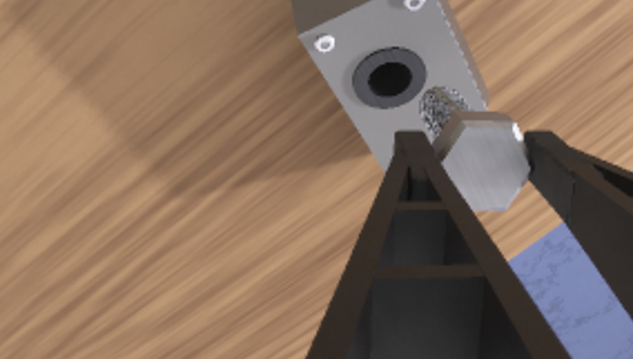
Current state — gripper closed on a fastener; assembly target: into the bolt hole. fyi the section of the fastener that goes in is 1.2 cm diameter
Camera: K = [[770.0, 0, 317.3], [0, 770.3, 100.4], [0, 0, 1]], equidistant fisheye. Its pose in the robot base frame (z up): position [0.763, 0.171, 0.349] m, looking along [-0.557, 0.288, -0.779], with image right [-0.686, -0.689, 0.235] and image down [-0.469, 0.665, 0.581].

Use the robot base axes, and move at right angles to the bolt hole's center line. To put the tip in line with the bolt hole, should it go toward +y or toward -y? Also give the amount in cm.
1.01 cm +y

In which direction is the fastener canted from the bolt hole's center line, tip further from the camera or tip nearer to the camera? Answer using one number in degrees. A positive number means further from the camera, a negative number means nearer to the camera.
28.8

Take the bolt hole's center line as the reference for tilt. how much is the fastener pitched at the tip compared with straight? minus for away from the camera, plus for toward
-28.8°

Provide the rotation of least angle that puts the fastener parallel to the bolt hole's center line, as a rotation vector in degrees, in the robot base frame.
[-15, -25, 3]

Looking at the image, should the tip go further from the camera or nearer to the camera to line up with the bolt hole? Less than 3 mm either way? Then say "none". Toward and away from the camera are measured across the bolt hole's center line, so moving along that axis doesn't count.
none

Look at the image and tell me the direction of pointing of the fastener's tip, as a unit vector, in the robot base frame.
[-0.45, 0.15, -0.88]

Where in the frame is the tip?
(440, 106)

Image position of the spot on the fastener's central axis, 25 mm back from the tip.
(456, 128)

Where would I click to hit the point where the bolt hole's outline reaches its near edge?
(383, 63)

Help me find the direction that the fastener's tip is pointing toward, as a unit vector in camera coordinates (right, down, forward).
[0.00, -0.20, 0.98]

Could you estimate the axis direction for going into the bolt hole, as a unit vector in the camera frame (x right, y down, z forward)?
[-0.13, -0.64, 0.76]

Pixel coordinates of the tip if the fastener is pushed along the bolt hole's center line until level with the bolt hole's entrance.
(424, 65)

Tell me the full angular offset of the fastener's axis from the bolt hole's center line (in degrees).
28.9
